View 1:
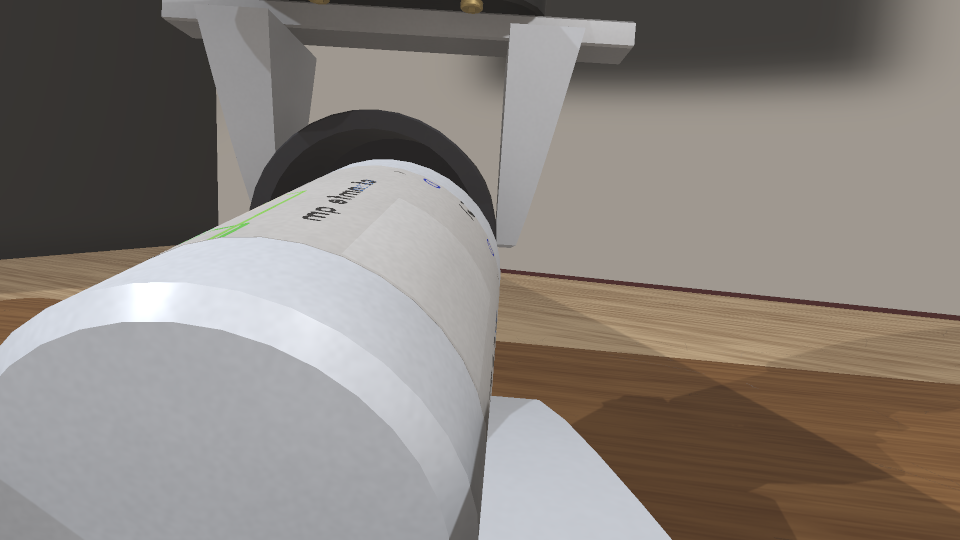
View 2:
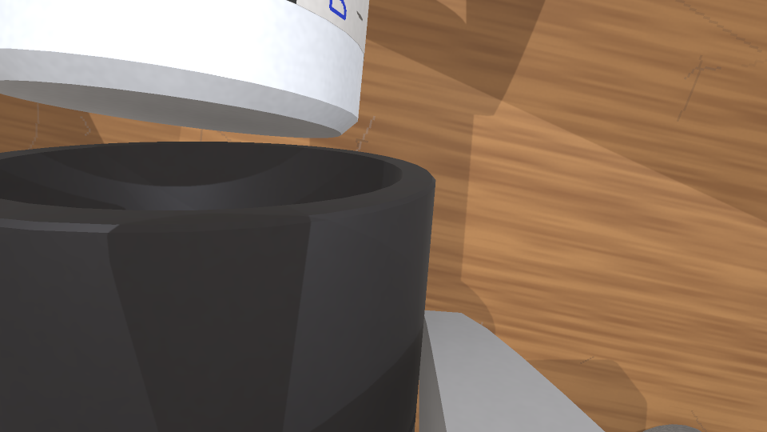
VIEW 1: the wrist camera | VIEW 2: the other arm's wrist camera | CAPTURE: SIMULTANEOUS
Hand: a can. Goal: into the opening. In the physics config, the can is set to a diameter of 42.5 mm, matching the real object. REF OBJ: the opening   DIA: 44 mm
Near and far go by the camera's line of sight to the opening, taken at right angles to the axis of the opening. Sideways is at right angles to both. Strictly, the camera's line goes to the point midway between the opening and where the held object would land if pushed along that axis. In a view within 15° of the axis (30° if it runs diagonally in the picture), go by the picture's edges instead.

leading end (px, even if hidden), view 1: [393, 266]
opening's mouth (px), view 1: [371, 238]
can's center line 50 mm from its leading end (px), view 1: [288, 422]
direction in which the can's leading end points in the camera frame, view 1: [0.07, -0.32, 0.94]
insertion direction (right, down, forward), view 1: [0.02, -0.16, 0.99]
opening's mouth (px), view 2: [219, 163]
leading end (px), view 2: [190, 117]
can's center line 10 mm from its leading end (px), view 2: [195, 37]
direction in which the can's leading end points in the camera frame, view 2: [-0.10, 0.99, 0.08]
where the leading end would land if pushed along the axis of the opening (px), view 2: [192, 156]
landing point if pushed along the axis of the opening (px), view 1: [397, 262]
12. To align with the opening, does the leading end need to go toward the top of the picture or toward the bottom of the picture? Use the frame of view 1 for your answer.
up
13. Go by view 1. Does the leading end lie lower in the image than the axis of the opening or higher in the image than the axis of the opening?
lower
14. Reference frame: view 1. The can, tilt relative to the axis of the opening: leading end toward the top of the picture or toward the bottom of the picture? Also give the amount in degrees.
up, 10 deg
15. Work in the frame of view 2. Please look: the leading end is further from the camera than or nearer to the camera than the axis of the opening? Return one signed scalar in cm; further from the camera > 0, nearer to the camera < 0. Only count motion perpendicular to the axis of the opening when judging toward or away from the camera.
0.66
